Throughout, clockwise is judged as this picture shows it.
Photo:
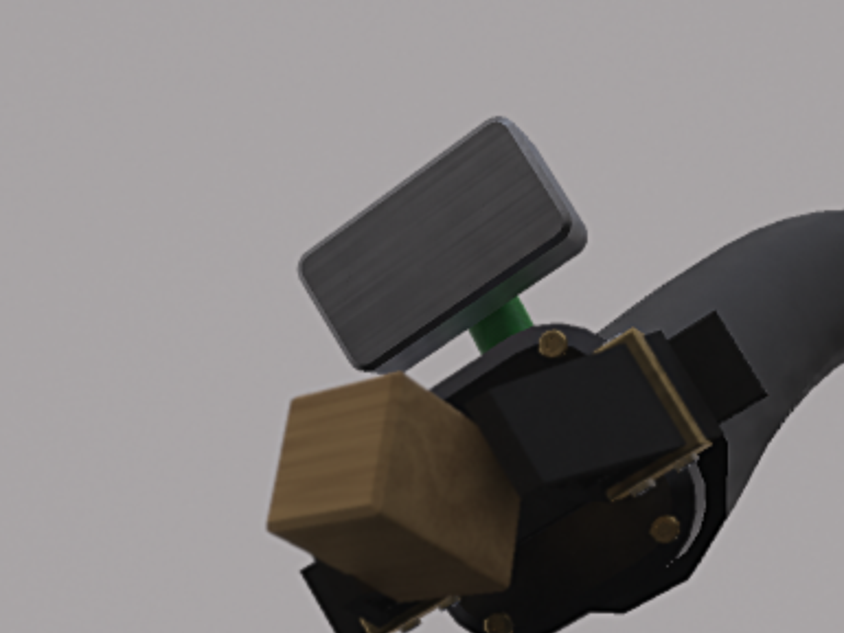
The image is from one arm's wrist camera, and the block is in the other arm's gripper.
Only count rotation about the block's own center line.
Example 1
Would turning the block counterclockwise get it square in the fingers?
Yes
